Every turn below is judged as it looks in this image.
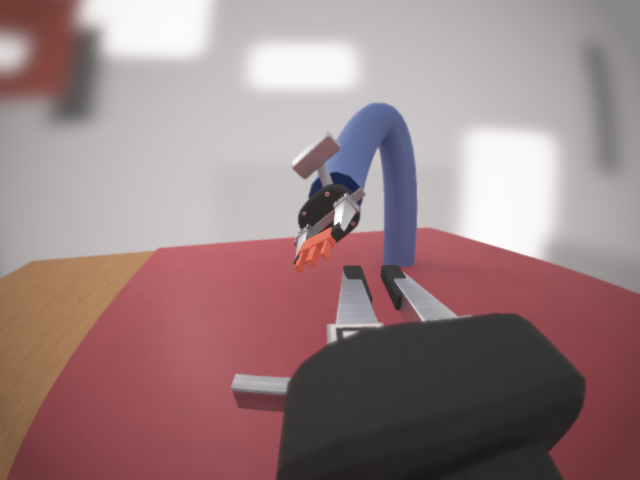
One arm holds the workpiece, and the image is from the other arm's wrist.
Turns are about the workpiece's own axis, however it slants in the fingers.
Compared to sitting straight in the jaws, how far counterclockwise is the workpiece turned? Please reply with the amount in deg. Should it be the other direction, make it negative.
-10
